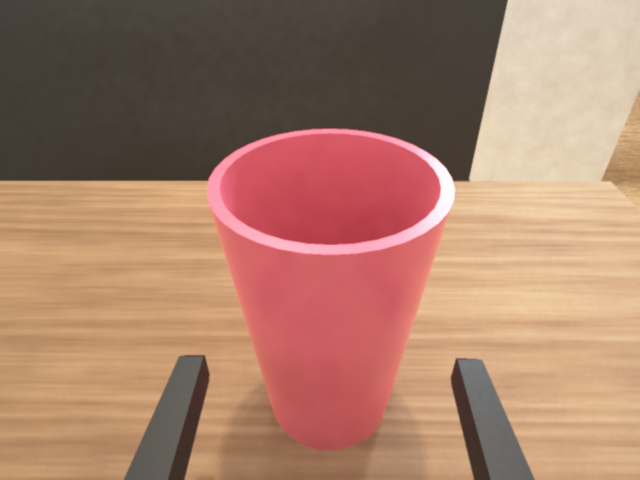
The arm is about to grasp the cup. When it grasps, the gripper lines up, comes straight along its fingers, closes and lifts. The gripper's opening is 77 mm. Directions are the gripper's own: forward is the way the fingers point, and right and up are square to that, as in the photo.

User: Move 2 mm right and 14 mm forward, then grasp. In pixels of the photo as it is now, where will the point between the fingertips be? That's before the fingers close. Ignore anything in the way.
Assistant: (336, 333)

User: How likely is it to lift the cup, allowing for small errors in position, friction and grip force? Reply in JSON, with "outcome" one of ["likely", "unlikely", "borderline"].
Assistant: {"outcome": "borderline"}

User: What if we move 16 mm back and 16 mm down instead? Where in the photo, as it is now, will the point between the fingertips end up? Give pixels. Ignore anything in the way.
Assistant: (329, 442)

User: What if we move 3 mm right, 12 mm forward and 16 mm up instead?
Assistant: (338, 302)
